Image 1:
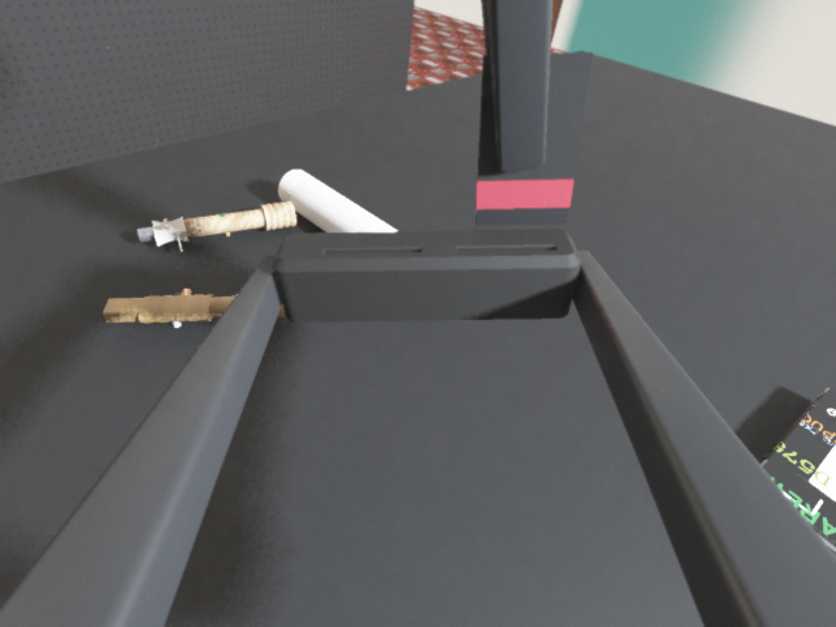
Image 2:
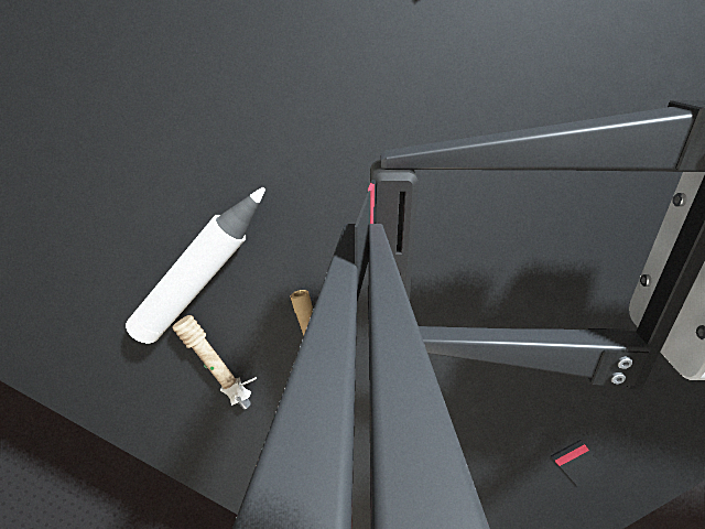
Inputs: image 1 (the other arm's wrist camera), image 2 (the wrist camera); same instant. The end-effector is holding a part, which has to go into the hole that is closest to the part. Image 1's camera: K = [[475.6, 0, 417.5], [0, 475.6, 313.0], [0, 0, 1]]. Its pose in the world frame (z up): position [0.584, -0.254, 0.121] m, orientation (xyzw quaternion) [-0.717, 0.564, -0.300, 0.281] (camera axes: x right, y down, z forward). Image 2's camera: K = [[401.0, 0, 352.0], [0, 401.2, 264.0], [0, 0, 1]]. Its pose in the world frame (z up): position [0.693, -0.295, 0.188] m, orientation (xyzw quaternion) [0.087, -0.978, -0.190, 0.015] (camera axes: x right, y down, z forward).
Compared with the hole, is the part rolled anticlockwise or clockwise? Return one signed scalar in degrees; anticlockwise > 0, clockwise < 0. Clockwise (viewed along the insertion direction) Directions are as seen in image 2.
0
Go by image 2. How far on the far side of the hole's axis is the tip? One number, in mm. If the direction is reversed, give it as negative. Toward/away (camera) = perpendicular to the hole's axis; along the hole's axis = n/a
-6
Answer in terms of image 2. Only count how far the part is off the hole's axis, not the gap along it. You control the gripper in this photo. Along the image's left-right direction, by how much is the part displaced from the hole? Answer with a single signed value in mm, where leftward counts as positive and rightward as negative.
+8 mm
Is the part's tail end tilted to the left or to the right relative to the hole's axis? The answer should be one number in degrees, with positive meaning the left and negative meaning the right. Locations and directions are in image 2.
8
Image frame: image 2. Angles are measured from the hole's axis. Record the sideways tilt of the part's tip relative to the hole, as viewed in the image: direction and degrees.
Right, 8°
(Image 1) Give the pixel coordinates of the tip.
(520, 223)
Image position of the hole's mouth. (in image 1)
(506, 248)
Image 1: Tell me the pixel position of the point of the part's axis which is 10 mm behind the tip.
(525, 180)
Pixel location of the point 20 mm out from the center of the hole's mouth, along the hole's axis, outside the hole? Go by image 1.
(517, 157)
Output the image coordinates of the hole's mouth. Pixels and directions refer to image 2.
(400, 223)
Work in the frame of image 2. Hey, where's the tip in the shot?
(373, 211)
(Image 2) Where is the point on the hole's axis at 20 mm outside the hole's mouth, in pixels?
(406, 253)
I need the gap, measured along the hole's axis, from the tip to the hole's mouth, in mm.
1 mm
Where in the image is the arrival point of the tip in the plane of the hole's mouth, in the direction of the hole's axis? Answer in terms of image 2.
(373, 210)
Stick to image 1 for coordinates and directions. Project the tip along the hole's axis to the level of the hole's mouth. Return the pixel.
(520, 227)
